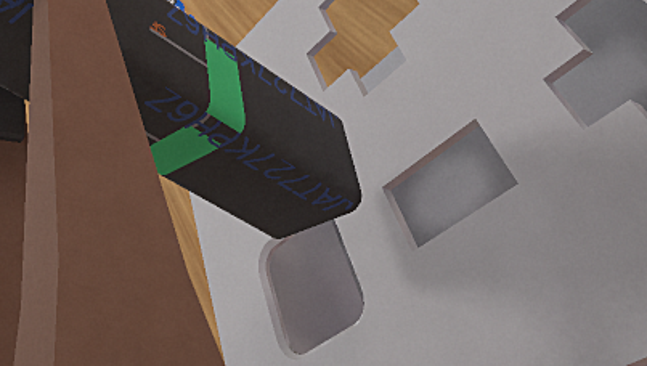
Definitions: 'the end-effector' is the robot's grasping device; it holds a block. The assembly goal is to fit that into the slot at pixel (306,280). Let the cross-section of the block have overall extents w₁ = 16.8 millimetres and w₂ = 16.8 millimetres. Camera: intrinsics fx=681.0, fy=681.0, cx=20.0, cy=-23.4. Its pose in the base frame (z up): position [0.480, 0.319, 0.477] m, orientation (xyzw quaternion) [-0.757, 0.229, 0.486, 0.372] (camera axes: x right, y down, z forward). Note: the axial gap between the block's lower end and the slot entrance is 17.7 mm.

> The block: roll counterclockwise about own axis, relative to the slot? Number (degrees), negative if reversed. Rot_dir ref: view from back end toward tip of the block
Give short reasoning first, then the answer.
Across its tip, its midline runs from [262, 194] to [352, 155]
Matched to the slot, that would run from [263, 200] to [350, 150]
So it's rolled about 7° clockwise
So: -7
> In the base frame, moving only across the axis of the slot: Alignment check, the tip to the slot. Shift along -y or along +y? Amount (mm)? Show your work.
Move toward the bottom of the picture ≈ 16.3 mm, along [-0.65, -0.76, 0.00]
Move to the far side ≈ 15.4 mm, along [-0.76, 0.65, 0.00]
y: 16.3 × -0.76 + 15.4 × 0.65 = -2.4 mm
So: -y, 2.4 mm
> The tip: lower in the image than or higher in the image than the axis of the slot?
higher
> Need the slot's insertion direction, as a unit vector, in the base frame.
[0.00, 0.00, -1.00]
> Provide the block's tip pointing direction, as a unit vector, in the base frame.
[-0.21, -0.03, -0.98]
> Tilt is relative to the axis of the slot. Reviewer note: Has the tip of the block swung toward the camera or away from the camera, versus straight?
The tip has swung 8° away from the camera.
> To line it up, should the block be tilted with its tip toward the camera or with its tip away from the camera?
Tilt it 8° with its tip toward the camera.
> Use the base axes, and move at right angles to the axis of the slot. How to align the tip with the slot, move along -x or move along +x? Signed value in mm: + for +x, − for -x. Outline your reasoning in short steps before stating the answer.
Move toward the bottom of the picture ≈ 16.3 mm, along [-0.65, -0.76, 0.00]
Move to the far side ≈ 15.4 mm, along [-0.76, 0.65, 0.00]
x: 16.3 × -0.65 + 15.4 × -0.76 = -22.3 mm
So: -22.3
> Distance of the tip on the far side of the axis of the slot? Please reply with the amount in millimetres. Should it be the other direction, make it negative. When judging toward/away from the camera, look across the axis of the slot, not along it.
-15.4
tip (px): [304, 176]
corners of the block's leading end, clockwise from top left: [255, 151], [339, 110], [366, 207], [269, 243]
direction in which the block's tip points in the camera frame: [0.80, 0.50, 0.34]
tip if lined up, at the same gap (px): [224, 257]
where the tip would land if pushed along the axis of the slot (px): [390, 205]
